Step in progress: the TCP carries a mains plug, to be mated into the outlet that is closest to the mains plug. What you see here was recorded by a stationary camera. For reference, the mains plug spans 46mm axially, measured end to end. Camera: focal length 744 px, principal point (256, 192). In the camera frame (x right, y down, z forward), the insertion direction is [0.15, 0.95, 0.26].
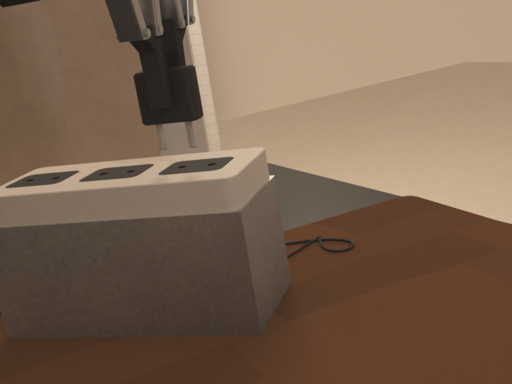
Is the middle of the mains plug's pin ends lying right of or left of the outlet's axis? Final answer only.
left
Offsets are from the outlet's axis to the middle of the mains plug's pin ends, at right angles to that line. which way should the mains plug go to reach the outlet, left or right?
right
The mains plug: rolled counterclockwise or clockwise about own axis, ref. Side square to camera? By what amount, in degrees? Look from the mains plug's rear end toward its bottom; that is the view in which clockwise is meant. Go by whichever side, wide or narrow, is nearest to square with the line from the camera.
27 degrees clockwise
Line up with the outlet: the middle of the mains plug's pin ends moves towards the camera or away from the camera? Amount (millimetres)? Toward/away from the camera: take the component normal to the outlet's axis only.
Hard to tell from this view: somewhere between 7.0 mm towards and 5.0 mm away. I'd look again from closer, or from another side.
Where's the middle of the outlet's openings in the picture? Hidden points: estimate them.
(196, 165)
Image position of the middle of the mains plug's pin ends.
(178, 148)
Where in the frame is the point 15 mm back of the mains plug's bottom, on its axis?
(173, 123)
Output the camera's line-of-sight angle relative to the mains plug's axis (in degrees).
79
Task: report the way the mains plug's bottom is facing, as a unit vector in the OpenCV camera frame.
[0.15, 0.95, 0.26]
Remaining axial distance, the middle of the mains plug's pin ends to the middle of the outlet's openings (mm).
12.5 mm
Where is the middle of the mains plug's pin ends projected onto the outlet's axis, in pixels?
(192, 145)
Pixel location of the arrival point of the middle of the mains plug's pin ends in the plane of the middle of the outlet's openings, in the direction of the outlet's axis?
(182, 168)
